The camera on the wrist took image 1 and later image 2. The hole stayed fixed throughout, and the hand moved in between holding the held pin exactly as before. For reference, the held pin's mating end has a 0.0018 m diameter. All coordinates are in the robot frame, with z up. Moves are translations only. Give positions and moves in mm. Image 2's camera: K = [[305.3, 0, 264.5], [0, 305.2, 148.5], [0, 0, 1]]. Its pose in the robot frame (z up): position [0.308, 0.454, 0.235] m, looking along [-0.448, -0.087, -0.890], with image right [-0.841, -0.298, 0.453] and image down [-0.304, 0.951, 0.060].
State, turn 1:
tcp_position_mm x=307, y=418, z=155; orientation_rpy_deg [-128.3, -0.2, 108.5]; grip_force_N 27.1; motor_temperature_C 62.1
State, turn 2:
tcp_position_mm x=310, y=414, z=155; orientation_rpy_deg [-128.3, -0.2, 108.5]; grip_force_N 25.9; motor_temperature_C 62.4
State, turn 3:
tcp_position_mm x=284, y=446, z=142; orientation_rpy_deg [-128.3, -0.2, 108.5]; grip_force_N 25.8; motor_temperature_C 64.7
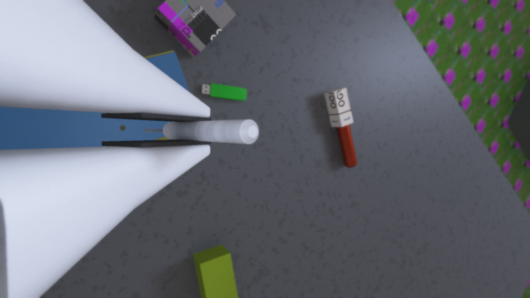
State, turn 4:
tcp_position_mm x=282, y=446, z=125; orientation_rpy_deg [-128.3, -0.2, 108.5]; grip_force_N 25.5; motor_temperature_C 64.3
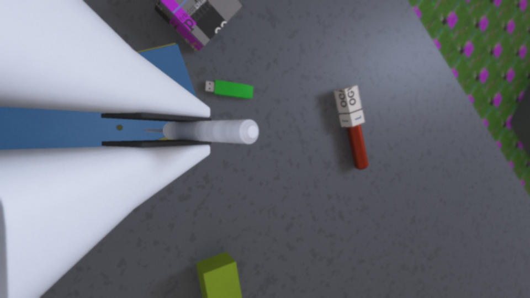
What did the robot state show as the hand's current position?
x=282, y=446, z=125
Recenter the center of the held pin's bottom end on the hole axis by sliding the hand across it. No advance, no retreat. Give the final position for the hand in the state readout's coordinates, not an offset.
x=292, y=448, z=125
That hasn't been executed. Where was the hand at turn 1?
x=307, y=418, z=155
